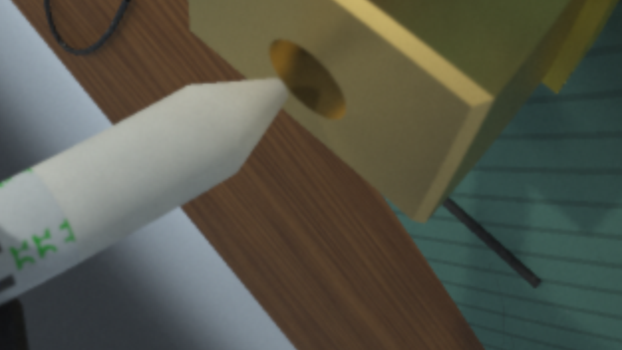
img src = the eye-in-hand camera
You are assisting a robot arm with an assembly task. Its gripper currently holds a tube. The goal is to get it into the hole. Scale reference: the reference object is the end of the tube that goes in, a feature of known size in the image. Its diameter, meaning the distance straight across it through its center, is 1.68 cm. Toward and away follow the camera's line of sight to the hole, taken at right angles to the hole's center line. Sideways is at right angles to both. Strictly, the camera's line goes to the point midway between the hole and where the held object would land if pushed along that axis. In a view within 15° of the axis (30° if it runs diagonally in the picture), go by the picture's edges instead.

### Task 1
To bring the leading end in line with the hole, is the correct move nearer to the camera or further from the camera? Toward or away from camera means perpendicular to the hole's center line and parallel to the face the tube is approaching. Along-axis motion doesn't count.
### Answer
Nearer

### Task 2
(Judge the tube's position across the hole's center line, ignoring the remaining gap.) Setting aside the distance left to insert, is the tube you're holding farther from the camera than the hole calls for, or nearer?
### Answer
Farther

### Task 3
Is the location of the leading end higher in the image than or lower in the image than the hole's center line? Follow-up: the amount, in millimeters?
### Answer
2 mm higher

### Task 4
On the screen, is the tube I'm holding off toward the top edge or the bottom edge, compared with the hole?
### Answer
top

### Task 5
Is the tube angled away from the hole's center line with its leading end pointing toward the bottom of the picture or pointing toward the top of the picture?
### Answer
Down

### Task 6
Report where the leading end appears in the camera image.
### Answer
x=279, y=89

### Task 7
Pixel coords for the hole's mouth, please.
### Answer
x=306, y=80

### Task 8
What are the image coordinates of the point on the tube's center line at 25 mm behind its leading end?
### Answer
x=161, y=157

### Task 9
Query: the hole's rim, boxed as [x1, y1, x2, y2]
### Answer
[269, 39, 346, 119]

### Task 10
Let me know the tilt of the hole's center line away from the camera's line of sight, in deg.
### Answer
66

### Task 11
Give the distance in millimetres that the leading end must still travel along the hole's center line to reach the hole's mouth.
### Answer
3 mm

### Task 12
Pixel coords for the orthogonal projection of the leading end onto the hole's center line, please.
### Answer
x=293, y=93

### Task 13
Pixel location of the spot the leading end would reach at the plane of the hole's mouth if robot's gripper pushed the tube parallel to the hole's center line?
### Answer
x=292, y=76
